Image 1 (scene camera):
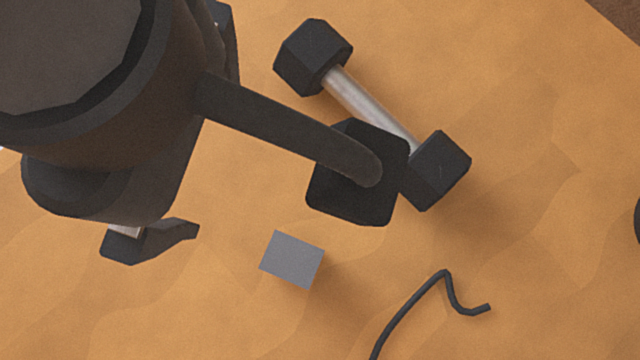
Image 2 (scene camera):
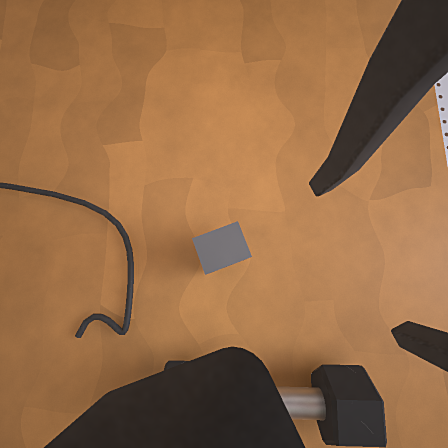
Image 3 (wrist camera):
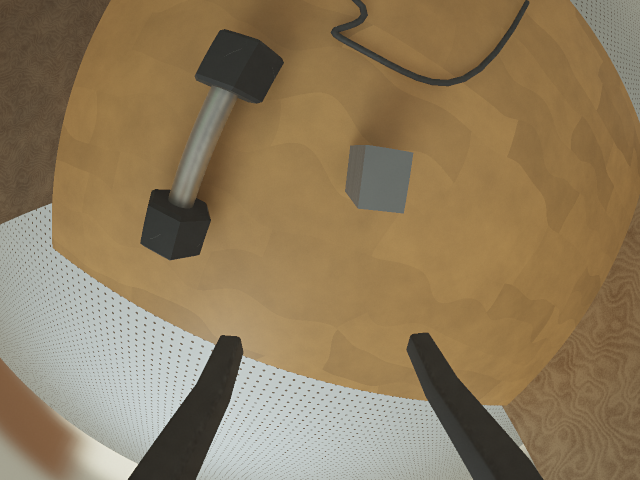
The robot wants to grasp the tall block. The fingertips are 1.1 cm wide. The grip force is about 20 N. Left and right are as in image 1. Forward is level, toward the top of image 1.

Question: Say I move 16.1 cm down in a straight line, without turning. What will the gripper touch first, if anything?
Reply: The table
